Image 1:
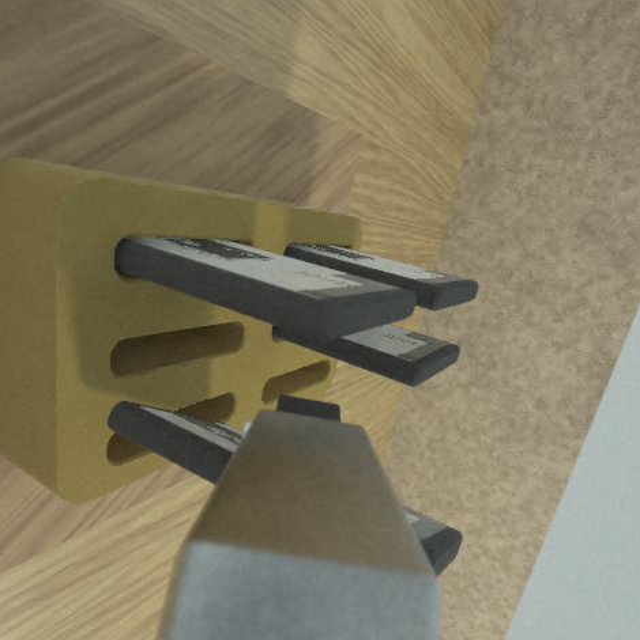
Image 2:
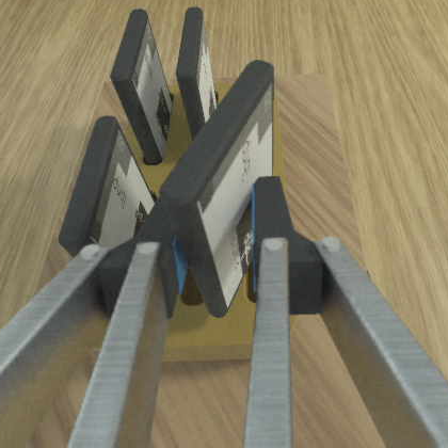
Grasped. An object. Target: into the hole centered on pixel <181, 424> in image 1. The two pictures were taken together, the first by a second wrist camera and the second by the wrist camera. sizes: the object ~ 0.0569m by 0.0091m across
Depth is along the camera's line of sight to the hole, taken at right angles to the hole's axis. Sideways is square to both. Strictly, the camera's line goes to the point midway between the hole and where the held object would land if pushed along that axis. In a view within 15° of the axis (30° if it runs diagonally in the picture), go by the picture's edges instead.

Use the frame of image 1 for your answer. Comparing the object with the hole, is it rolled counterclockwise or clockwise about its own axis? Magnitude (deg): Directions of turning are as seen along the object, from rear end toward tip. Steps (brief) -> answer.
Across its tip, its midline runs from [168, 433] to [176, 415]
Matched to the hole, that would run from [172, 432] to [173, 415]
So it's rolled about 26° clockwise
=> 26° clockwise
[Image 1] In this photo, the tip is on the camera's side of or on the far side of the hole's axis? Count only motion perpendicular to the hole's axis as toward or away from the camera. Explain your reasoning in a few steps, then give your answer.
Image 1: tip at [172, 424], hole at [181, 424]
Image 2: tip at [242, 257], hole at [257, 239]
Let g be the gap along the axis, d the offset away from image 1's camera, and s the offset downward in image 1
s ≈ 1.4 mm
In image 1 it looks -2.5 mm out along the axis: 0.78 g + 0.62 d = -2.5
In image 2 it looks -7.2 mm across the axis (right is positive): 0.61 d + 0.79 s = -7.2
Solving: g = 7.6 mm, d = -13.6 mm
=> Camera's side
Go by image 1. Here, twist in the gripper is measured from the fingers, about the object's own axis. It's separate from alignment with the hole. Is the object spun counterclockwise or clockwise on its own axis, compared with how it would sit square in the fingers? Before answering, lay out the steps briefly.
Across its tip, its midline runs from [168, 433] to [176, 415]
Square in the fingers, that would run from [172, 432] to [173, 415]
So it's rolled about 26° clockwise
=> Clockwise
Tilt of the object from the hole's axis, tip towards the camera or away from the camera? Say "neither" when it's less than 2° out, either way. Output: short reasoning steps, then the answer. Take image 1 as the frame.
If it were straight, the object would be seen about 51° from end-on
It's seen about 52° from end-on
Its rear end leans 52 - 51 = 1° away from the camera, so its tip points towards the camera
=> neither
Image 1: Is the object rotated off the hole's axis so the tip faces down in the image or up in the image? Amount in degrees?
1° down
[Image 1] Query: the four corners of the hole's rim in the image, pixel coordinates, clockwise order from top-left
[109, 434], [237, 390], [234, 416], [108, 467]
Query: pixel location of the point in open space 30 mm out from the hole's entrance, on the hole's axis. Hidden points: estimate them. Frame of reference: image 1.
[244, 456]
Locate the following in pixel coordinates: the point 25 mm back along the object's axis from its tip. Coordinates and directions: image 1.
[230, 452]
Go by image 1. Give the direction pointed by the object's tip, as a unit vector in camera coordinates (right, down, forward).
[-0.86, -0.31, 0.40]
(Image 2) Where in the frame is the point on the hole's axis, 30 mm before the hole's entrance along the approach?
[255, 211]
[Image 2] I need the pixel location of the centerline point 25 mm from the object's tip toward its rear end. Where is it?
[239, 233]
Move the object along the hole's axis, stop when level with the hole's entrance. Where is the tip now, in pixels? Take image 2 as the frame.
[243, 263]
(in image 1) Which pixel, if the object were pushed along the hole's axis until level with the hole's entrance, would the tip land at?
[156, 415]
